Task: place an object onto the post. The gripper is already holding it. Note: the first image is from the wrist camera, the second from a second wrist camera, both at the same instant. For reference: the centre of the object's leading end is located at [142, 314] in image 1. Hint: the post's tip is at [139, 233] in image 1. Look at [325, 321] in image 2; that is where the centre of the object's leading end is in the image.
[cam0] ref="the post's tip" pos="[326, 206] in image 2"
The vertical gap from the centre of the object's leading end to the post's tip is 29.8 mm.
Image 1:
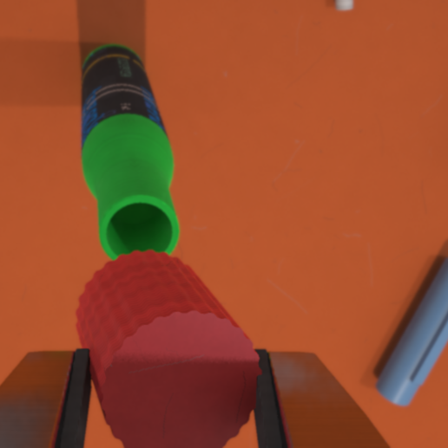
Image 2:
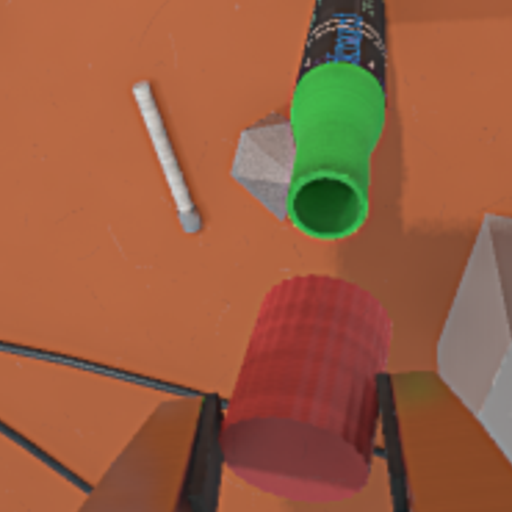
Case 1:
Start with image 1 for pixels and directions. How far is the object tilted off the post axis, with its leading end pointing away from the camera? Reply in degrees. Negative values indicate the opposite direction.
+6.7
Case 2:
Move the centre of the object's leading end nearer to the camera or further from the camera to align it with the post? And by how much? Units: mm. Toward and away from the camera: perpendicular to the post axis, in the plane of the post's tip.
Further, 1.0 mm
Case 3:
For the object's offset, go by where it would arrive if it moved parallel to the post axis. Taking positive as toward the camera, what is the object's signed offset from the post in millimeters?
+1.0 mm
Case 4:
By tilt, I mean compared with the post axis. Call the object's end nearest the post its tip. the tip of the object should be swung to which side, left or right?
right
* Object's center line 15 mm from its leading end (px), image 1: [167, 359]
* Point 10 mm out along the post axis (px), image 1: [143, 257]
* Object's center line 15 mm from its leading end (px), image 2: [305, 407]
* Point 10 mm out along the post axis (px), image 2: [323, 239]
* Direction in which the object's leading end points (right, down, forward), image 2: [0.21, -0.67, 0.72]
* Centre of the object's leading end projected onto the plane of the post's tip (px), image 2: [336, 210]
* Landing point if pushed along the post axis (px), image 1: [130, 229]
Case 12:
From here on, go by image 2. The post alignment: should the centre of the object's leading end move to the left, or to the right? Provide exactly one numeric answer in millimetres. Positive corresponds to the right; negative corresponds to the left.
-1.7
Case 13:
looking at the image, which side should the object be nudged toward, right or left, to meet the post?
left
